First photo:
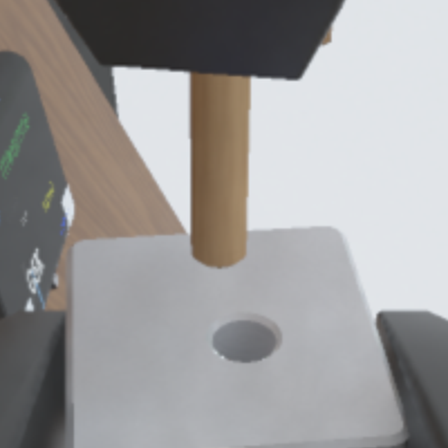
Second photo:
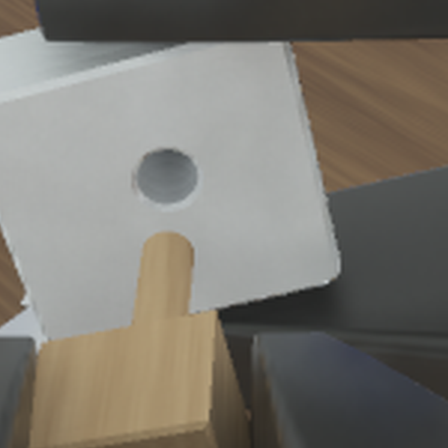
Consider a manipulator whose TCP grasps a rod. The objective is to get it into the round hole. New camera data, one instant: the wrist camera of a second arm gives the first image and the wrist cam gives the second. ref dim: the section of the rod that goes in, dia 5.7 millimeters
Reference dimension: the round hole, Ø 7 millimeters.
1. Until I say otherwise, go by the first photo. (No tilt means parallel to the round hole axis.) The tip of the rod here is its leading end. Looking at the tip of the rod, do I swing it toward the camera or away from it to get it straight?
Away

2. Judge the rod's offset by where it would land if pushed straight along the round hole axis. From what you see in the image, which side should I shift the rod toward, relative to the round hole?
The right
